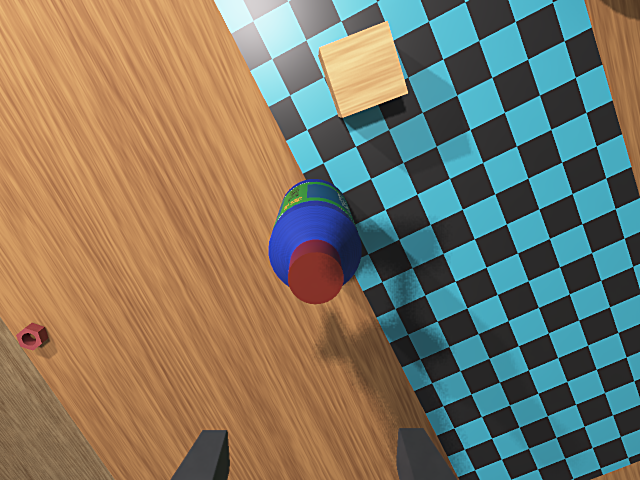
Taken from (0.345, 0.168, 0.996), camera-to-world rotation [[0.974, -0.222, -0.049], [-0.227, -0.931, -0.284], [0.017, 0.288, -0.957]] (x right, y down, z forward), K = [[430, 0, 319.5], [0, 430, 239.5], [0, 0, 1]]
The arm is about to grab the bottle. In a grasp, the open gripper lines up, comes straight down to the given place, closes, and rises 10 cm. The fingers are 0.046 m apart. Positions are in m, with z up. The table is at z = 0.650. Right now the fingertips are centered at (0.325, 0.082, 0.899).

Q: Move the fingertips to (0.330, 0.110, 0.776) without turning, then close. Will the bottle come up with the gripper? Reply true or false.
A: false
